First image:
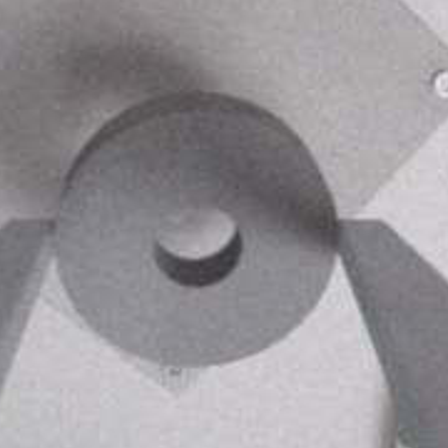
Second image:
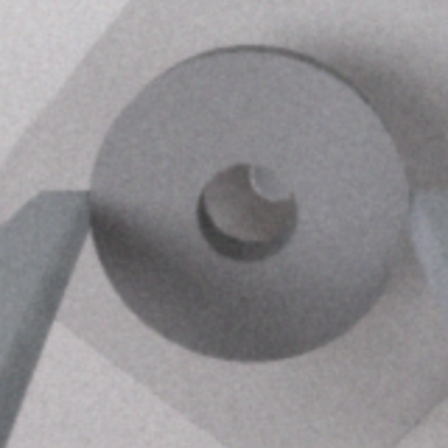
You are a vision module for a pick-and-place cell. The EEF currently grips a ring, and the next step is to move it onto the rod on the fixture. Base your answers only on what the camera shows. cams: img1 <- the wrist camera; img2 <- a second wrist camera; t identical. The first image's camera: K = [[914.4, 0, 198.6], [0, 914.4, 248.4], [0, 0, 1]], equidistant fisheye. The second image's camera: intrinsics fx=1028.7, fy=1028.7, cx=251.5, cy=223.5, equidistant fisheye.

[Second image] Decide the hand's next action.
Tilt the ring's back end 2° right and 4° away from the camera, pivoting on its leading end. Move the ring 3.5 mm right. Then guide it straight on.
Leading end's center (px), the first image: (194, 220)
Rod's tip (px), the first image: (171, 201)
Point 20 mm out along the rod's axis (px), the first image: (170, 249)
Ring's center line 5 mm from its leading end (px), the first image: (196, 234)
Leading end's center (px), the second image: (251, 195)
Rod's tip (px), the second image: (277, 176)
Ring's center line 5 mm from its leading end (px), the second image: (249, 204)
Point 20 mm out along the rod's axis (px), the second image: (278, 223)
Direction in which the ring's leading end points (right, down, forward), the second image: [0.06, -0.27, 0.96]
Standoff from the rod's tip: 8.8 mm
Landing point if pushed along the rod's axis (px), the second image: (252, 176)
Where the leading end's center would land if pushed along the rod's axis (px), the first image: (193, 201)
